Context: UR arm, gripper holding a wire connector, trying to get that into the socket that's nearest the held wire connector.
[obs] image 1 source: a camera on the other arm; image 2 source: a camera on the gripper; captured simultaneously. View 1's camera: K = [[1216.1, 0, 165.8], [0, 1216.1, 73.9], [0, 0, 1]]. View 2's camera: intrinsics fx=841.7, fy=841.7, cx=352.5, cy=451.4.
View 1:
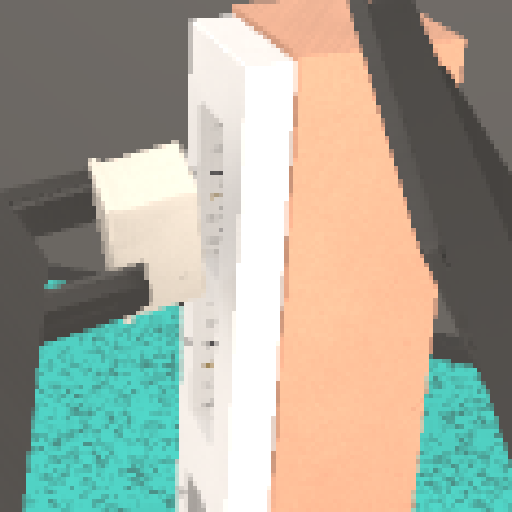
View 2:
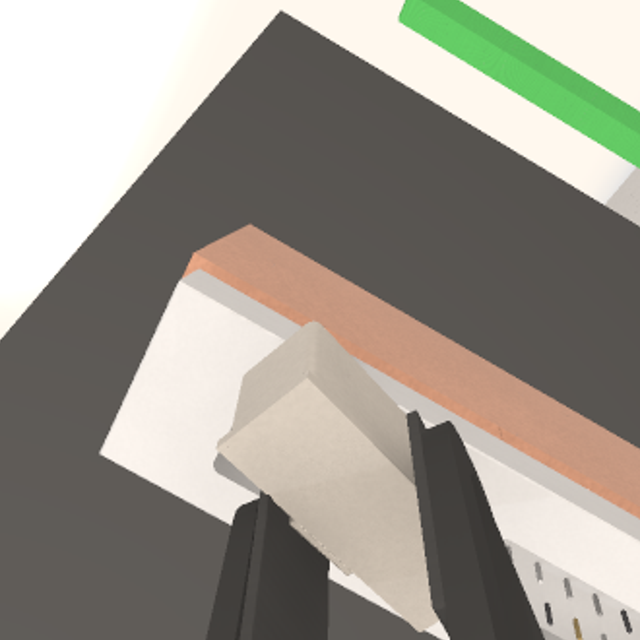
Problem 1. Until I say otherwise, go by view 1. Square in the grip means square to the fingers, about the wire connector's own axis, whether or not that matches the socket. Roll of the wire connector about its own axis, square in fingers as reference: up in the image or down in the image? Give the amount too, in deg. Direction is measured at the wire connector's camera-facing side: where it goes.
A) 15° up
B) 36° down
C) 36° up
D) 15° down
A
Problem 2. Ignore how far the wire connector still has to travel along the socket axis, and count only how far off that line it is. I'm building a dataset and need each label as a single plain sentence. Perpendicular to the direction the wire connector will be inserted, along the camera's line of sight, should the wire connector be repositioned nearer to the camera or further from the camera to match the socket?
It should be repositioned further from the camera.
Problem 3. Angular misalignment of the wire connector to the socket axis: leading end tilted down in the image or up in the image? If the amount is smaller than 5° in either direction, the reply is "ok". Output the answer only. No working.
up
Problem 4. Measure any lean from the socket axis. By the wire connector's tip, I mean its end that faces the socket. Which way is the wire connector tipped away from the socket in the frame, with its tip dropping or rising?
rising
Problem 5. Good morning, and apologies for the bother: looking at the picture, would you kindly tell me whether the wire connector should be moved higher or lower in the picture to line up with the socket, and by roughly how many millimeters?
Higher, by 6.0 mm
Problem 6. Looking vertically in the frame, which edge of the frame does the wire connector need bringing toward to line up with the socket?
The top edge
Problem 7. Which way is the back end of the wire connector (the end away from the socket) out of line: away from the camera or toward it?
Away from the camera
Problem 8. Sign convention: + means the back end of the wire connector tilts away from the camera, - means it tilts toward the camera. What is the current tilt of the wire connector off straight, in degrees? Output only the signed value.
+10
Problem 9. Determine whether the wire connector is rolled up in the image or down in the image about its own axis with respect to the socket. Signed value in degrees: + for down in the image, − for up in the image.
21
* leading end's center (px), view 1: (192, 220)
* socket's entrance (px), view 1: (209, 191)
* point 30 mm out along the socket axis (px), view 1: (85, 208)
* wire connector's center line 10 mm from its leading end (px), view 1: (149, 233)
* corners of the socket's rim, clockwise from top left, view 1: (200, 101), (224, 125), (218, 281), (195, 251)
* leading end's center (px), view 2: (365, 438)
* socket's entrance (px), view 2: (334, 490)
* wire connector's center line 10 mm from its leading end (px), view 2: (367, 476)
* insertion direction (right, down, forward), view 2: [0.12, -0.37, 0.92]
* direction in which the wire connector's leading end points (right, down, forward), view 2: [-0.01, -0.53, 0.85]
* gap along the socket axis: 9.7 mm
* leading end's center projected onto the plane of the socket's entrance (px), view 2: (371, 417)
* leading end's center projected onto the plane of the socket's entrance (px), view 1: (233, 214)
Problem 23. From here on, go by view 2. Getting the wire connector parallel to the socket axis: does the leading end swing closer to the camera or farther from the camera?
farther
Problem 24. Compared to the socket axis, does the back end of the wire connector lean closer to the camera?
no
